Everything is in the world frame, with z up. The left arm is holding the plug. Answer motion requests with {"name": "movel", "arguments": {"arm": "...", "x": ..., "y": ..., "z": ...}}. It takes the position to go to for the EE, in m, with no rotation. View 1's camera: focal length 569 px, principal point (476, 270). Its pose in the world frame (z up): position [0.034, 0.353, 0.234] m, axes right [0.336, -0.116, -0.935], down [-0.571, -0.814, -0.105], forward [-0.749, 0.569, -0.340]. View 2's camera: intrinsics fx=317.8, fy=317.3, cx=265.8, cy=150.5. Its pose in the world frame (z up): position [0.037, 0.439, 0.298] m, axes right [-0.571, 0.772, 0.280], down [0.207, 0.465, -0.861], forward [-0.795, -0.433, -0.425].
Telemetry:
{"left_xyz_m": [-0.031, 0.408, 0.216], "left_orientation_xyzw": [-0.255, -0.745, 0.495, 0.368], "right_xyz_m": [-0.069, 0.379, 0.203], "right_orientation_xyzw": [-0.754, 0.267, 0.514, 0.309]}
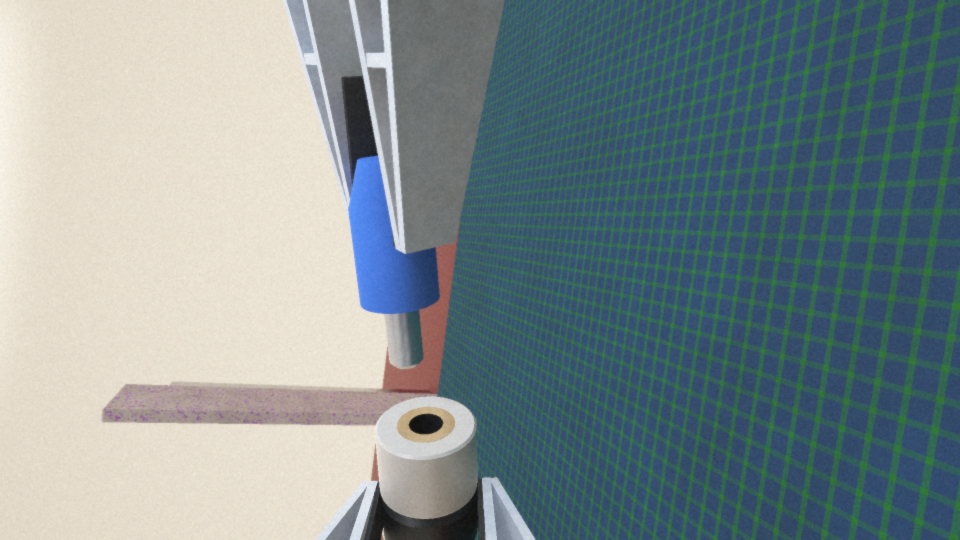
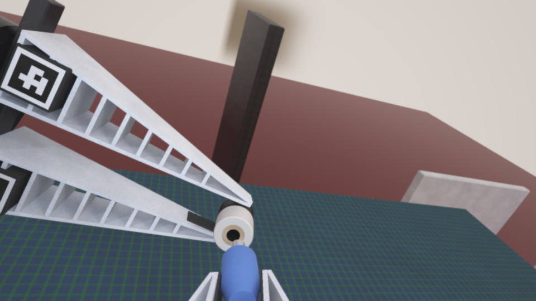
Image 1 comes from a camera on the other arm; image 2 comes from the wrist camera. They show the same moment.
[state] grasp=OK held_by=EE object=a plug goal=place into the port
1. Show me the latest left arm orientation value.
[-0.255, -0.745, 0.495, 0.368]
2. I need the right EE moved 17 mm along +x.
{"name": "movel", "arguments": {"arm": "right", "x": -0.052, "y": 0.379, "z": 0.203}}
